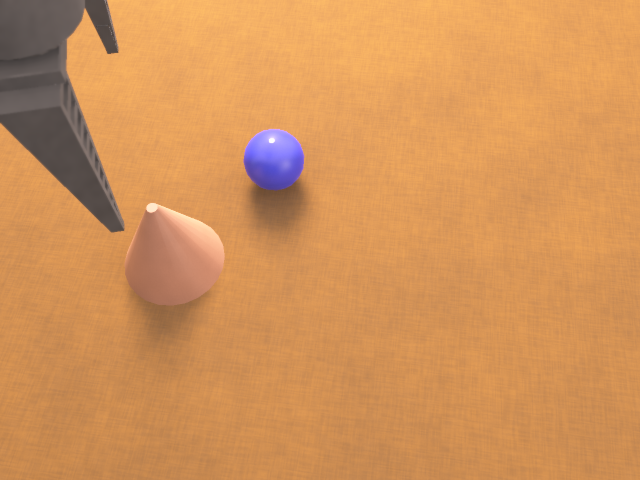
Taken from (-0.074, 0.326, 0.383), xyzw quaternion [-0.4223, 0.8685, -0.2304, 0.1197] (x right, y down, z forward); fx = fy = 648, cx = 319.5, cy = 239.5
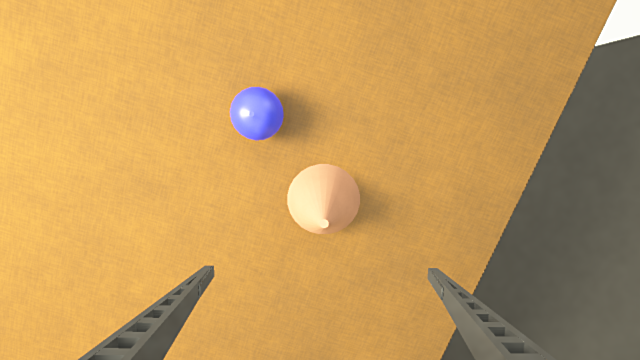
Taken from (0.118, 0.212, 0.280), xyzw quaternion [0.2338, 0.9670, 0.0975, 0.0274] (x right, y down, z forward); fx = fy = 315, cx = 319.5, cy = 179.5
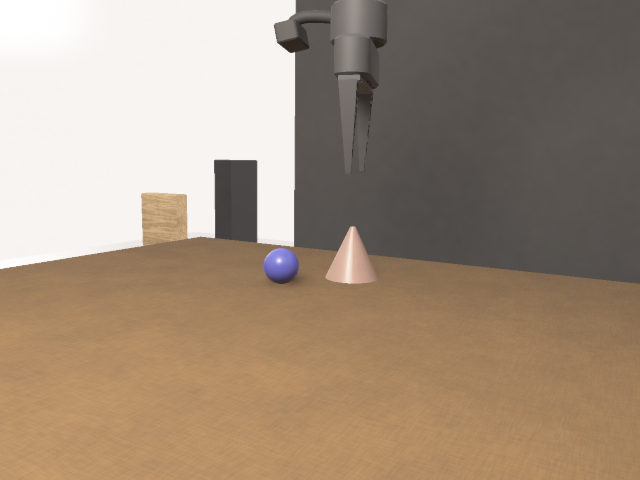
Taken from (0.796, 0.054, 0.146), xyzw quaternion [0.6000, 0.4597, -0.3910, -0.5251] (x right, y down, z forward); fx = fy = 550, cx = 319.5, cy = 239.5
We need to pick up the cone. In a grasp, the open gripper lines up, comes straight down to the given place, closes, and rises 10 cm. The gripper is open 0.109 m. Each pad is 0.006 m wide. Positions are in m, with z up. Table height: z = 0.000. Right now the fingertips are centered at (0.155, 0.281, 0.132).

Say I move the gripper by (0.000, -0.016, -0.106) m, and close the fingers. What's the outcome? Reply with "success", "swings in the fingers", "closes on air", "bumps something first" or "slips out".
slips out

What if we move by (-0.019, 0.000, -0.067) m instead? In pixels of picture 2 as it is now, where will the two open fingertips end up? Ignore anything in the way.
(268, 214) and (421, 216)

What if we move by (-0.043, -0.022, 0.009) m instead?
(262, 201) and (501, 203)

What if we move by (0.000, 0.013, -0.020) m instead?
(237, 272) and (425, 274)

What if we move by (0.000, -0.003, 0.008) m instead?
(205, 273) and (430, 275)
